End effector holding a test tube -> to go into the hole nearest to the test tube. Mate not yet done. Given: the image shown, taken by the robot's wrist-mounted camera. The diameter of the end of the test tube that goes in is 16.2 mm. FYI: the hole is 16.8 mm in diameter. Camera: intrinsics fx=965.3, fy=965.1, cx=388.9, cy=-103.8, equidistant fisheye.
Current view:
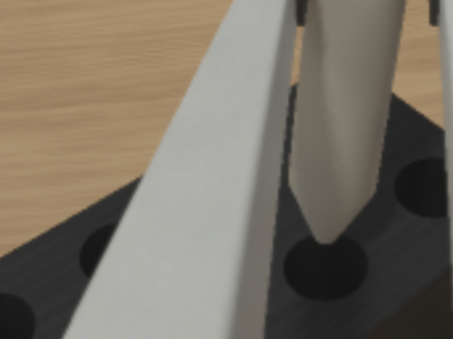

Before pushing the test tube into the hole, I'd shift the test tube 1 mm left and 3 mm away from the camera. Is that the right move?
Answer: Not yet. That move goes the wrong way. Tilt the test tube's rear end 9.7° left and 8.1° towards the camera, pivoting on its tip. Shift the test tube 1 mm left and 3 mm towards the camera. Then push it straight in.
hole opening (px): (325, 266)
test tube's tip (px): (325, 236)
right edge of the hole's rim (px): (368, 261)
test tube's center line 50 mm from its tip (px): (353, 18)
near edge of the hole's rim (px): (329, 301)
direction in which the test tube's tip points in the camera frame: [-0.13, 0.91, 0.40]
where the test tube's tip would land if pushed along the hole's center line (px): (327, 255)
